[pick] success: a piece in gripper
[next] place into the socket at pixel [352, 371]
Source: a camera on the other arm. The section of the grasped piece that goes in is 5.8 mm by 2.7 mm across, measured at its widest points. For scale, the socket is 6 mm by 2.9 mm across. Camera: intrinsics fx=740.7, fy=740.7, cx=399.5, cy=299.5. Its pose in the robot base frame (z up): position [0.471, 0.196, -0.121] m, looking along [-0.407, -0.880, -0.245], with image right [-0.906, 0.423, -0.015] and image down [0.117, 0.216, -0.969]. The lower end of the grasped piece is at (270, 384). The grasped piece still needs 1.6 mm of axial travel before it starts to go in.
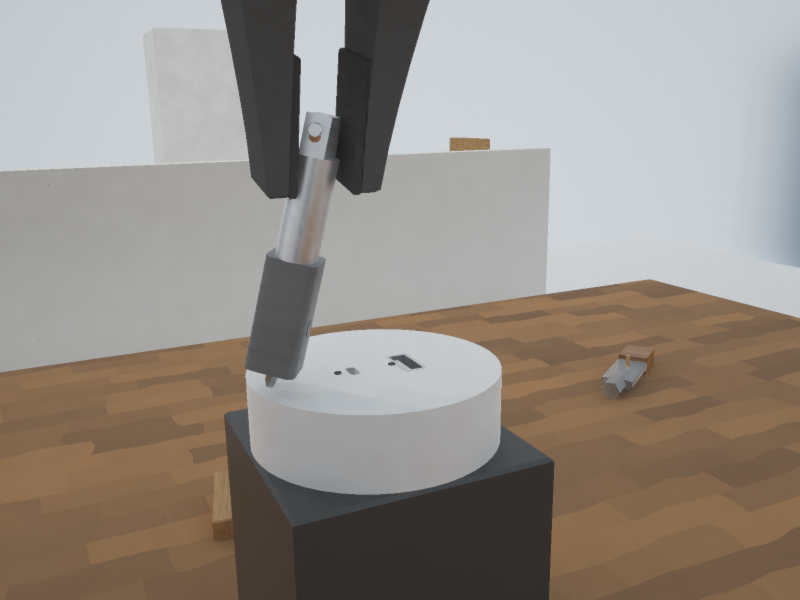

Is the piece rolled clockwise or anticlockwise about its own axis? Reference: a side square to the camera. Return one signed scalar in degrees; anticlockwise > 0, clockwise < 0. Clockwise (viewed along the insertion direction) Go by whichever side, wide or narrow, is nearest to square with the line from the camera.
-11

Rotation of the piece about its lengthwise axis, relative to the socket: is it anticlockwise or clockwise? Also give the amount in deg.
31° clockwise

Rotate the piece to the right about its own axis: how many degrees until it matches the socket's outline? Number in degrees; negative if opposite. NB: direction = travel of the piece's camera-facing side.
31

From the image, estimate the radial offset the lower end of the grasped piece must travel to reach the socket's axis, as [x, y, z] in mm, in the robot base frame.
[-23.6, -3.9, 0.0]

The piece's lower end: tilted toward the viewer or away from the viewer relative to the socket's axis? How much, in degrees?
3° away

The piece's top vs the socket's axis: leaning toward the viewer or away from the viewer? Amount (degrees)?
3° toward

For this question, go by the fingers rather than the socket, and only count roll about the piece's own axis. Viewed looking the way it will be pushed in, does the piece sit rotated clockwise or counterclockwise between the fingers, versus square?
clockwise

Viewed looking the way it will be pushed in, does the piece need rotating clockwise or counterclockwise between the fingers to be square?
counterclockwise

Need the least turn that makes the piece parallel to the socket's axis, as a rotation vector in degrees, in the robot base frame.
[7, 13, 0]

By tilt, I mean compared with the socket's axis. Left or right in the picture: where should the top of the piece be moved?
Left

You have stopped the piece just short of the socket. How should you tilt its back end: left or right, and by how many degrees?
Left, 14°

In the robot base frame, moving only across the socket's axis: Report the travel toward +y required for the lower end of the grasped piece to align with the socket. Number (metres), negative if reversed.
-0.0039

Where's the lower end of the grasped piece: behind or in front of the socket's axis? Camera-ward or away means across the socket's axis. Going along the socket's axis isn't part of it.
In front

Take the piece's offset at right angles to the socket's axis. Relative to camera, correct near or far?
Far
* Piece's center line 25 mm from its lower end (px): (289, 290)
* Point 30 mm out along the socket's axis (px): (349, 261)
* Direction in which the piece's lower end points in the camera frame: [-0.23, 0.94, 0.25]
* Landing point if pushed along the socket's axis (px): (271, 390)
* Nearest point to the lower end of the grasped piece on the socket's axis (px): (352, 365)
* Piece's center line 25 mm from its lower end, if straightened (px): (264, 287)
